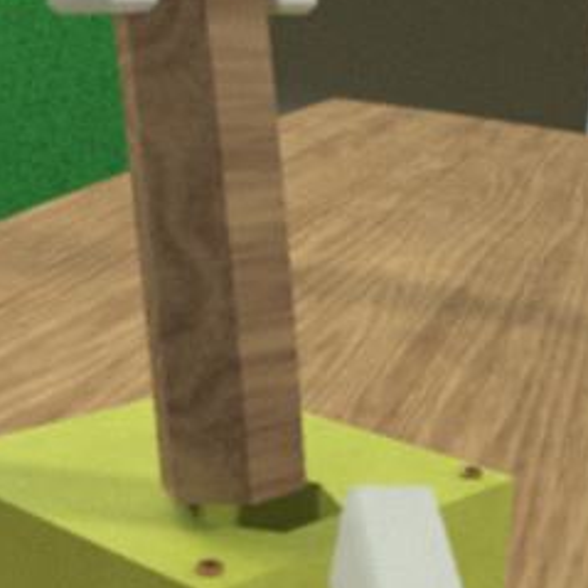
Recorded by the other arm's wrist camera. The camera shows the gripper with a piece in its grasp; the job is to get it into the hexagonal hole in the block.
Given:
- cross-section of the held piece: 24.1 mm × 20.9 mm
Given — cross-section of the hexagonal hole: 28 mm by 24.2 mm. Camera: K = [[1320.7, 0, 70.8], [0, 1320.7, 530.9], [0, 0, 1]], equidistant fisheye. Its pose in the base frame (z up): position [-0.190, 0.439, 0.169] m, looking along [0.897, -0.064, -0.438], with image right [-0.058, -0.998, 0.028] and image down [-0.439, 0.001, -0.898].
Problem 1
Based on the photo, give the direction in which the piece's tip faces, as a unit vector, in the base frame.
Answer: [-0.19, -0.12, -0.97]

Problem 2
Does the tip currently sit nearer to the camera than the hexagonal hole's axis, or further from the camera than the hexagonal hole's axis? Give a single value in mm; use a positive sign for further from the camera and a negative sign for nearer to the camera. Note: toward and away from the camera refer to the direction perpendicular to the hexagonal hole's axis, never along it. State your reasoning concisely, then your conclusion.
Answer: Tip at (232, 486), hexagonal hole at (261, 501)
Gap along the axis ≈ 4.1 mm
Pushed straight in, it lands at (232, 510)
Its miss has a component of 9.5 px nearer to the camera
Scale that way ≈ 2.21 px/mm
Offset = 9.5 / 2.21 = 4.3 mm
Answer: -4.3

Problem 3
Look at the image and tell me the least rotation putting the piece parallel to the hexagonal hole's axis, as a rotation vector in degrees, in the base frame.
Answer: [4, -6, 0]

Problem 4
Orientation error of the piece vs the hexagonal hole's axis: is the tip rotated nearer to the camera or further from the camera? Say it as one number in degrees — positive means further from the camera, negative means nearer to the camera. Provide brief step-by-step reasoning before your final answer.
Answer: If it were straight, the piece would be seen about 70° from end-on
It's seen about 76° from end-on
Its rear end leans 76 - 70 = 6° further from the camera, so its tip points nearer to the camera
Answer: -6

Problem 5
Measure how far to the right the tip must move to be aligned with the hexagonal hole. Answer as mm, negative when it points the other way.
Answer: 4.6

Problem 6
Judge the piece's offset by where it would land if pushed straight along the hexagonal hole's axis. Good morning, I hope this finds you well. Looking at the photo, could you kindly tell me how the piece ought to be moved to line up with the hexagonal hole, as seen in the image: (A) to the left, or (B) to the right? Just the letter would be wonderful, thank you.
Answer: B

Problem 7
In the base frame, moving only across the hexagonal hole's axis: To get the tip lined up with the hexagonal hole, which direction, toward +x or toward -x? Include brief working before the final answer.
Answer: Move to the right ≈ 4.6 mm, along [-0.19, -0.98, 0.06]
Move further from the camera ≈ 4.3 mm, along [0.98, -0.19, -0.06]
x: 4.6 × -0.19 + 4.3 × 0.98 = 3.3 mm
Answer: +x

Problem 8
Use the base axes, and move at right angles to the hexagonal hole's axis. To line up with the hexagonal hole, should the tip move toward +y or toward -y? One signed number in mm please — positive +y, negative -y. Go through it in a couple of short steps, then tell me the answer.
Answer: Move to the right ≈ 4.6 mm, along [-0.19, -0.98, 0.06]
Move further from the camera ≈ 4.3 mm, along [0.98, -0.19, -0.06]
y: 4.6 × -0.98 + 4.3 × -0.19 = -5.3 mm
Answer: -5.3

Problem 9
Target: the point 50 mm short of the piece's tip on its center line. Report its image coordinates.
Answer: (204, 168)

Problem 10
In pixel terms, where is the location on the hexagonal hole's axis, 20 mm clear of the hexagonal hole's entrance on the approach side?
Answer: (263, 382)

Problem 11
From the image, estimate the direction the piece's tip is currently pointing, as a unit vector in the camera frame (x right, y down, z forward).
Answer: [0.11, 0.96, 0.27]

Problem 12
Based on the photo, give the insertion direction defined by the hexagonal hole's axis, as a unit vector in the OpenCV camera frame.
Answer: [0.03, 0.93, 0.37]

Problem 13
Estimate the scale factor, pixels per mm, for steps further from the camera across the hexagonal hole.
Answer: 2.2

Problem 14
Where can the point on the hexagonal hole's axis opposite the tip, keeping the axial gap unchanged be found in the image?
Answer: (261, 478)

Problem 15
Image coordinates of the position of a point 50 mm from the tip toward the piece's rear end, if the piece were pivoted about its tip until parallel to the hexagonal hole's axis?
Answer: (234, 168)

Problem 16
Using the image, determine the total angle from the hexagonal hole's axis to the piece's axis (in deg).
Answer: 8°
